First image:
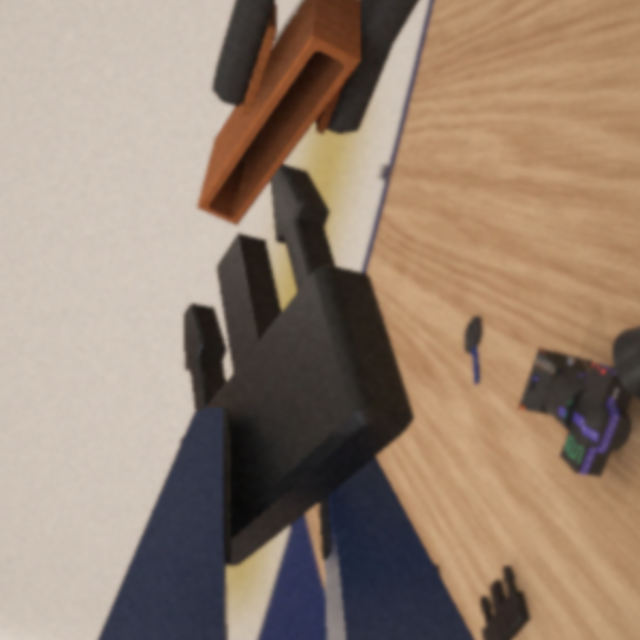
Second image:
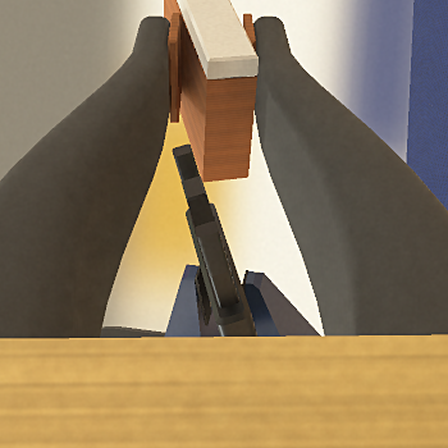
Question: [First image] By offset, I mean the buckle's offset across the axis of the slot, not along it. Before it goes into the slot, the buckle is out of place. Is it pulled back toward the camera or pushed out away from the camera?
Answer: Pushed out

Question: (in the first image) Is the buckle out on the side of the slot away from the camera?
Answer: Yes

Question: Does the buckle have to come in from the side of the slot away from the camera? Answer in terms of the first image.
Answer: Yes

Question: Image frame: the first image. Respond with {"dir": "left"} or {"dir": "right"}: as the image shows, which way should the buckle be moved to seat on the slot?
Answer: {"dir": "right"}

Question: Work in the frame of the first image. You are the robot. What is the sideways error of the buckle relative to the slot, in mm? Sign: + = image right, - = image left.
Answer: -1.6 mm

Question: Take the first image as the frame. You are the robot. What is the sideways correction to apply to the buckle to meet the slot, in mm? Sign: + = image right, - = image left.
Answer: +1.6 mm

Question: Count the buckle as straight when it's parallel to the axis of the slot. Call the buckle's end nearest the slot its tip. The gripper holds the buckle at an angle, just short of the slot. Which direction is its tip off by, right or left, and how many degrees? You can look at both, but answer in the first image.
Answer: Left, 15 degrees

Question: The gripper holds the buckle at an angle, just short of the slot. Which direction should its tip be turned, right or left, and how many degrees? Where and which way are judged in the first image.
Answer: Right, 15 degrees

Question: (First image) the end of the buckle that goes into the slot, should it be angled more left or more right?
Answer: right

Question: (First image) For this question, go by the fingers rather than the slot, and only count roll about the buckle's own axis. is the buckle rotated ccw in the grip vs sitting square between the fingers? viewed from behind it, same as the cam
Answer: no

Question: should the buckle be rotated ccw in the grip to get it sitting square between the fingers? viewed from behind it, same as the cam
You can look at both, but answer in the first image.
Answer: yes
